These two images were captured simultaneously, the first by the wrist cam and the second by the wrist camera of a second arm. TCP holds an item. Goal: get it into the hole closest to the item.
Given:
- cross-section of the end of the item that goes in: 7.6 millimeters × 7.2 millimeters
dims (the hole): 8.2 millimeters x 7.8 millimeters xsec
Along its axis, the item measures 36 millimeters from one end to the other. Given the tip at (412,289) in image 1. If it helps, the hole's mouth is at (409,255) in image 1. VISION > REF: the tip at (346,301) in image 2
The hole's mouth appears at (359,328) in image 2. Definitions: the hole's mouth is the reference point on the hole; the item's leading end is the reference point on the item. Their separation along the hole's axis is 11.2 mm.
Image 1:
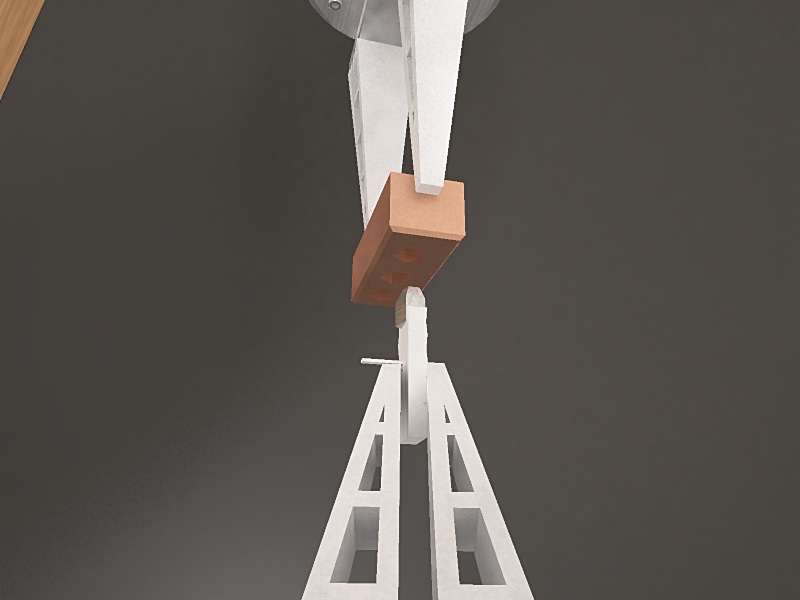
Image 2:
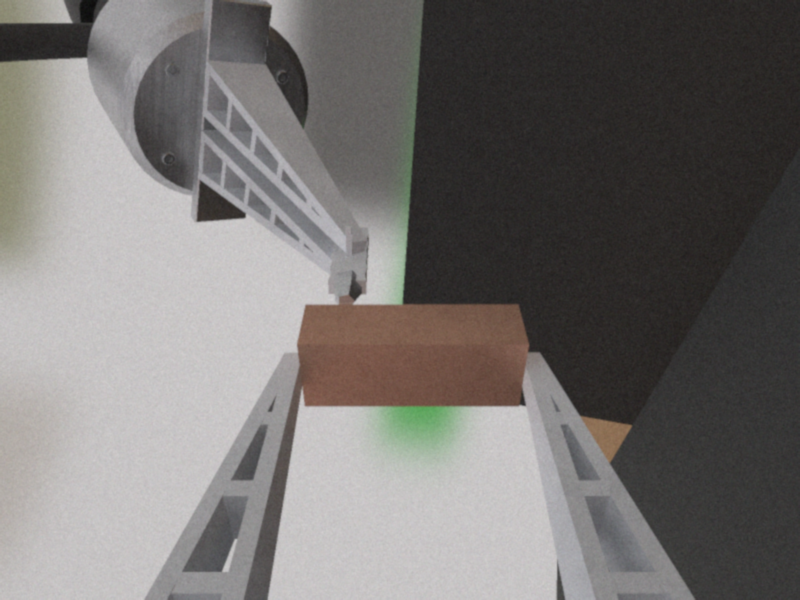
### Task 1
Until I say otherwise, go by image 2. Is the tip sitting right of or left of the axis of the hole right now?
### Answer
Left
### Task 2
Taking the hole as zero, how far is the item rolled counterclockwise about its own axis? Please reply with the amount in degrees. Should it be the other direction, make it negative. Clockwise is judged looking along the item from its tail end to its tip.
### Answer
1
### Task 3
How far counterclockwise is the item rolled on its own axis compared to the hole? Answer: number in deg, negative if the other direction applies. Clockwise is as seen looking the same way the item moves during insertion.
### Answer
1
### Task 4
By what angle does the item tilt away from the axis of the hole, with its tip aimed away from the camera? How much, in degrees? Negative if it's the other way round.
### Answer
0
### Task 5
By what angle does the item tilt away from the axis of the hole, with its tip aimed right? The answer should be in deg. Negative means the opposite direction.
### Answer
1
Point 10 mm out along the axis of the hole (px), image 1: (409,291)
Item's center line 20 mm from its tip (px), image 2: (349,261)
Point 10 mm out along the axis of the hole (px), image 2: (361,305)
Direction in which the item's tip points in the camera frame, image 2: [0.02, 0.58, -0.82]
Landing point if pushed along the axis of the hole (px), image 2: (342,327)
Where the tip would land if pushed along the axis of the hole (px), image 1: (412,248)
